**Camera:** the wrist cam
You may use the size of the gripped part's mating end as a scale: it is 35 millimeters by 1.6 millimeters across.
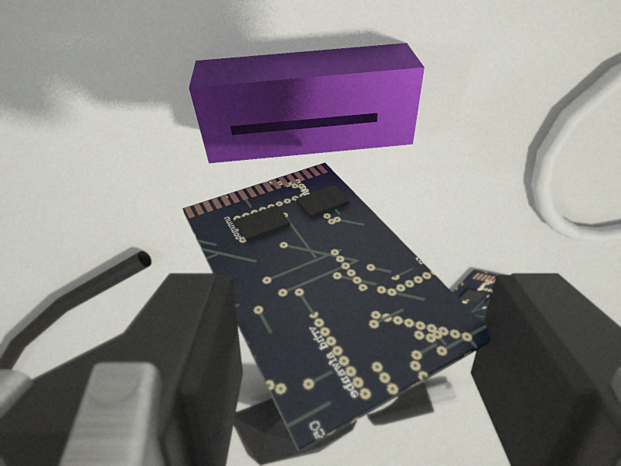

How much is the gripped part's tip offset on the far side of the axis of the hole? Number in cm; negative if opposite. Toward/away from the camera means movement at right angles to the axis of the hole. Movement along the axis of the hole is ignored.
0.68

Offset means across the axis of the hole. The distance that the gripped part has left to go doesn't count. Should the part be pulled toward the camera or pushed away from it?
pulled

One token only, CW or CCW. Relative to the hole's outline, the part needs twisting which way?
CCW

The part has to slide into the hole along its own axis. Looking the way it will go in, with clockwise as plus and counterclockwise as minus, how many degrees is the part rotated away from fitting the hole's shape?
+2.2°

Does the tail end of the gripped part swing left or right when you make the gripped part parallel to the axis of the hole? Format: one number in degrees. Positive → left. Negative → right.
22.8

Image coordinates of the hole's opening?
x=304, y=124

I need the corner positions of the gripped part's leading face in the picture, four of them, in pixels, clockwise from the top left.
x=182, y=207, x=324, y=161, x=324, y=167, x=183, y=213

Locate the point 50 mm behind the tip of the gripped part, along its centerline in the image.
x=387, y=364

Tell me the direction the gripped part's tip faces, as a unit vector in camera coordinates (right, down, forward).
[-0.48, -0.61, 0.63]

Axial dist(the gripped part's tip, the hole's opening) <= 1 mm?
no

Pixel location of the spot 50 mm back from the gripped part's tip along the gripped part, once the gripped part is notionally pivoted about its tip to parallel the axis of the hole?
x=260, y=402

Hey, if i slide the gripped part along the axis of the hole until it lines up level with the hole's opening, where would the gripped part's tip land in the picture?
x=257, y=151
